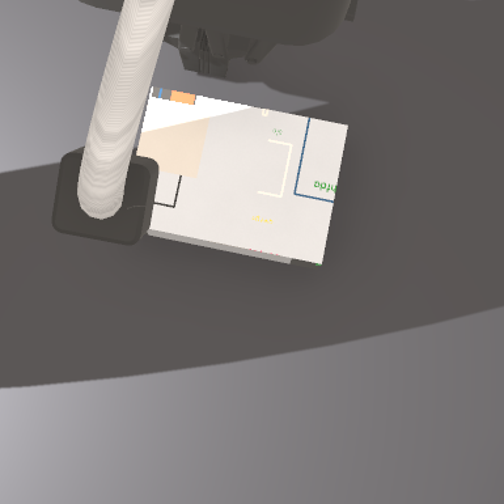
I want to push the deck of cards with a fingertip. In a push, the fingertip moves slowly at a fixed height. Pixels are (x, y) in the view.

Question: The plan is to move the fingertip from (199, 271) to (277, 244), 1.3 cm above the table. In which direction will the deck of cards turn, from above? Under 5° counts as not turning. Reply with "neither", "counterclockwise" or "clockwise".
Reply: counterclockwise
